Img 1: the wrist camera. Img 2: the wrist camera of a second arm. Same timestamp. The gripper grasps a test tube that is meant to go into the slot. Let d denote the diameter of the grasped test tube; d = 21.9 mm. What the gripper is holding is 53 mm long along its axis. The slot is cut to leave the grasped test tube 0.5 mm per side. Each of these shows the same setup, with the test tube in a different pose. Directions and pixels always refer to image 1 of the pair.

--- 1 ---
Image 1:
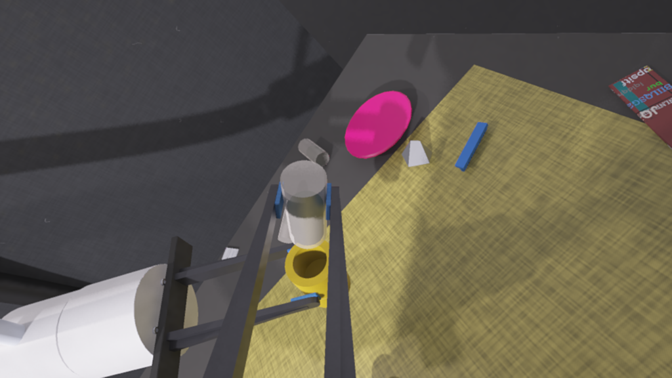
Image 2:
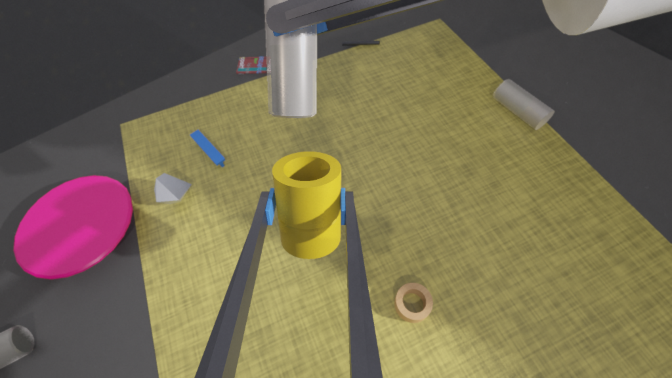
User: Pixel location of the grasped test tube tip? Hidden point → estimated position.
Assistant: (308, 232)

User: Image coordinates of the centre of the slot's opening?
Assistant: (309, 261)

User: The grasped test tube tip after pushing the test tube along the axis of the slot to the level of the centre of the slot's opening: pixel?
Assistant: (320, 249)

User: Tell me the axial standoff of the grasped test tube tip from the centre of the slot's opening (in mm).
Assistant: 24.2 mm

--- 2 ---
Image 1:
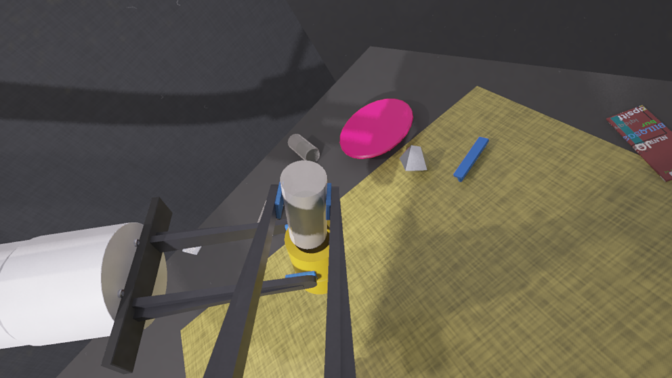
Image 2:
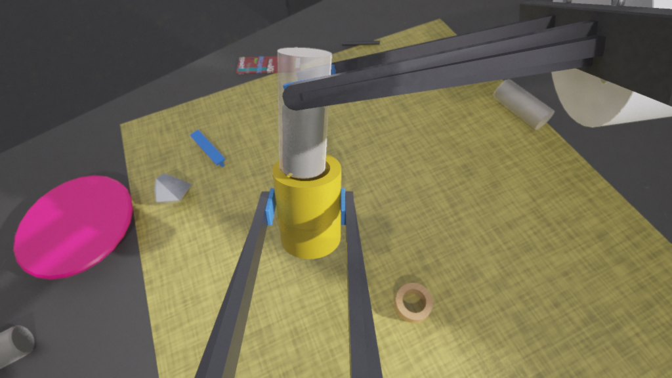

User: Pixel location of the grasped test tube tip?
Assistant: (308, 232)

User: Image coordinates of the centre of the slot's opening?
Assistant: (312, 236)

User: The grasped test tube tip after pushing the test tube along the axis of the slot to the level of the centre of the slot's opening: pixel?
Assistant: (308, 233)

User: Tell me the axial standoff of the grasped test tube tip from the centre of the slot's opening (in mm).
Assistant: 1.2 mm

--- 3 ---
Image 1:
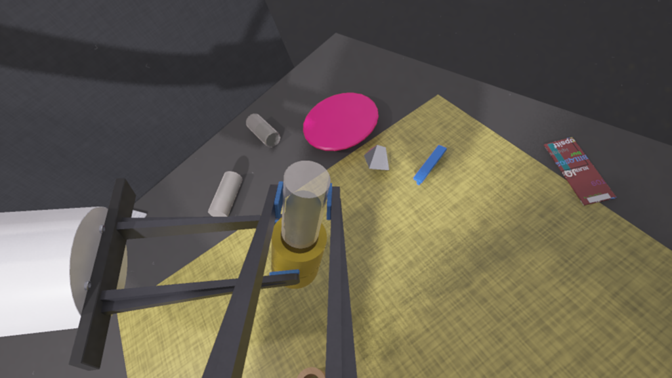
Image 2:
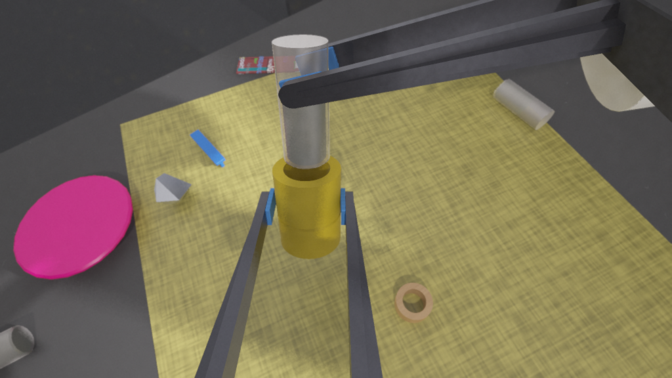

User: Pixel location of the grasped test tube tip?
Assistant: (300, 232)

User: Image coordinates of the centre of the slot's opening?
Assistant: (299, 236)

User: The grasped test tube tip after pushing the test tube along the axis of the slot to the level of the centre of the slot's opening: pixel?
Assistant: (299, 236)

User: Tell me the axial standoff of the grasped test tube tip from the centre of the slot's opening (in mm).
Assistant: 5.8 mm
